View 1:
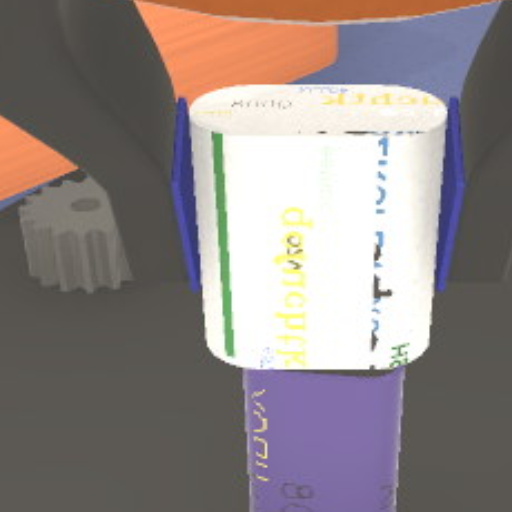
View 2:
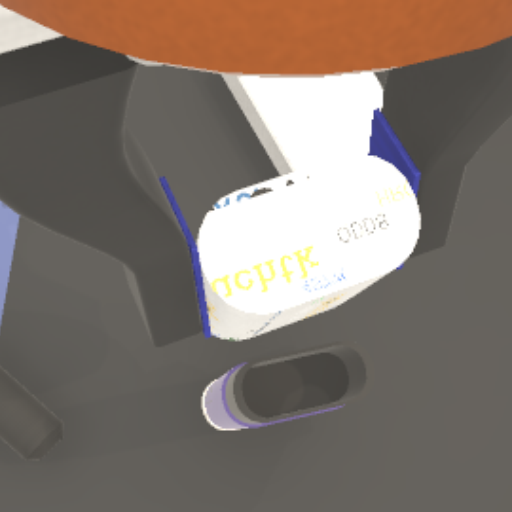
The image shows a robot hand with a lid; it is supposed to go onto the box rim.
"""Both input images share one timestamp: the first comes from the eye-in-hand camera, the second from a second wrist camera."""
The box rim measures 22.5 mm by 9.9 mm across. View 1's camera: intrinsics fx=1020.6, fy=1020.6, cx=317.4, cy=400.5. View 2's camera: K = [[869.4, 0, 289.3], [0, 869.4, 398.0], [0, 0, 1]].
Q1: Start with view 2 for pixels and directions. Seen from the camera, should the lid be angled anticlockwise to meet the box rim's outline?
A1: No
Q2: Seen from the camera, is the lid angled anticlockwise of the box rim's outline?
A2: Yes
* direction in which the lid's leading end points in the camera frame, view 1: [0.00, 0.80, 0.60]
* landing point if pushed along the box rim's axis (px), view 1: (317, 348)
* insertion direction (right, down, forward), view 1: [0.00, 0.80, 0.60]
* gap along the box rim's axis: 1.8 mm
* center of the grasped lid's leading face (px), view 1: (317, 336)
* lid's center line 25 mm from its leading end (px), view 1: (318, 145)
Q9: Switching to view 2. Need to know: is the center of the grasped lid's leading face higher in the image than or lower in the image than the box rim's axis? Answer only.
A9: higher
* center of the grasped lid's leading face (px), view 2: (274, 276)
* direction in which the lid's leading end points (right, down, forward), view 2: [-0.17, 0.04, 0.98]
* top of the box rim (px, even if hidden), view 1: (323, 281)
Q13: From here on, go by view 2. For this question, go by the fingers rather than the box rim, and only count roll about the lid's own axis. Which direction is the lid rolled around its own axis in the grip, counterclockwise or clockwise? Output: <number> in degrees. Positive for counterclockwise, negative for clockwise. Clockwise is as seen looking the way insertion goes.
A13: 0
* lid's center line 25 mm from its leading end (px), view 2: (305, 240)
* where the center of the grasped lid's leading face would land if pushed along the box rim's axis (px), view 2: (272, 279)
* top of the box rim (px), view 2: (304, 381)
